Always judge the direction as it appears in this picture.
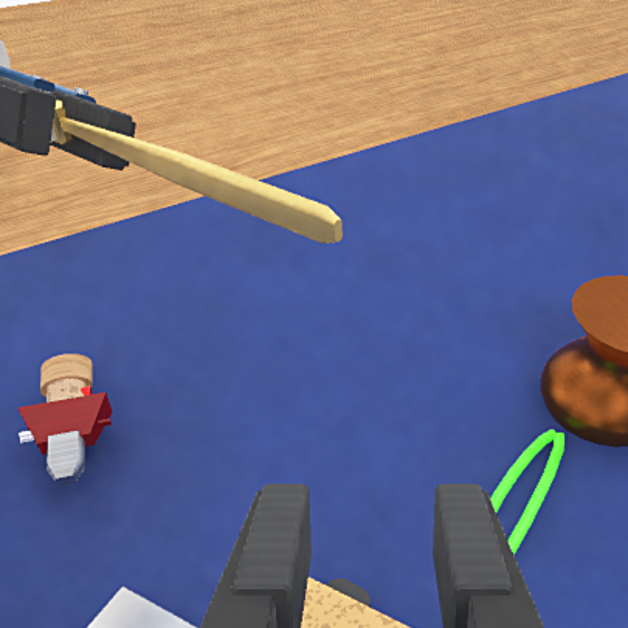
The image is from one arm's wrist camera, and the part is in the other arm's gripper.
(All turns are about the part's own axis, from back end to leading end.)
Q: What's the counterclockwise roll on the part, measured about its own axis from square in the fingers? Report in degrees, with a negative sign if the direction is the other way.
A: 29
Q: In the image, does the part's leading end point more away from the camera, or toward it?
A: toward
